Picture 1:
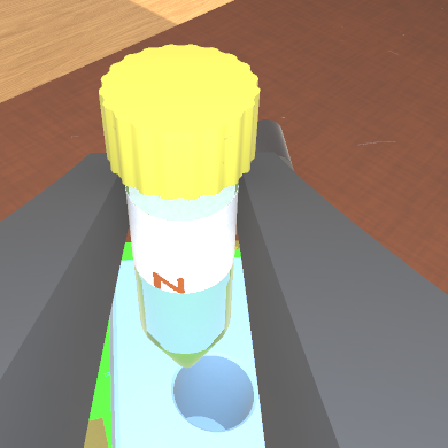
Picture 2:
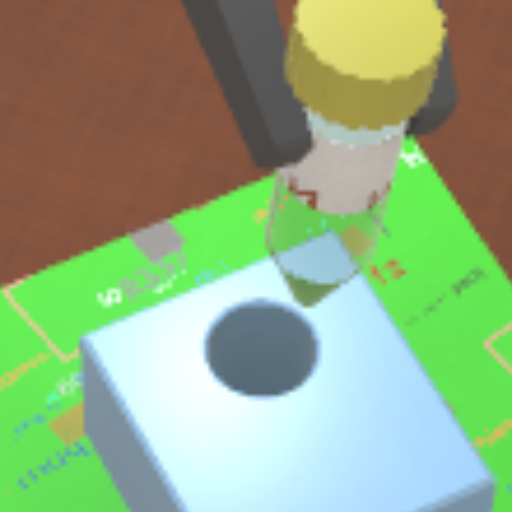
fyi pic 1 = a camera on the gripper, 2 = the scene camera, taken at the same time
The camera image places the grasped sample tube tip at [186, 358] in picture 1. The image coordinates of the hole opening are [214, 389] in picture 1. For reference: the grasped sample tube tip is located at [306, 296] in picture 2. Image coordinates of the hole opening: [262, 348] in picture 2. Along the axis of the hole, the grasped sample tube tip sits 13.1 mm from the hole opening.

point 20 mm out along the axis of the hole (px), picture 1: [225, 344]
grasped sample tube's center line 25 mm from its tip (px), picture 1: [184, 291]
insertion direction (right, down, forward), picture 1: [-0.11, 0.75, 0.66]
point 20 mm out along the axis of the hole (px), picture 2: [264, 287]
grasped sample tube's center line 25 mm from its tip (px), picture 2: [326, 212]
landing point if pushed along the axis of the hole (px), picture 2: [304, 335]
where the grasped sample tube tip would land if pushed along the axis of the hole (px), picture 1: [181, 387]
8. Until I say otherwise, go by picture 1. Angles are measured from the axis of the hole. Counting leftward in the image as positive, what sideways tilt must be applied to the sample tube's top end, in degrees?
-6°
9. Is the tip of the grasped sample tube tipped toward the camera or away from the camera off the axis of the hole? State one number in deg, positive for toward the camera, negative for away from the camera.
-1
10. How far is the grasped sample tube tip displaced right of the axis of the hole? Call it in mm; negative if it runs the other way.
-8.0
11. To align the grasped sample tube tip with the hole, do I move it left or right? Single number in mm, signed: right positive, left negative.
+8.0
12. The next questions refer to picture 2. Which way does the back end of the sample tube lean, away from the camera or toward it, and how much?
Away from the camera, 3 degrees.
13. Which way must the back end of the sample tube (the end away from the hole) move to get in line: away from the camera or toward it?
Toward it
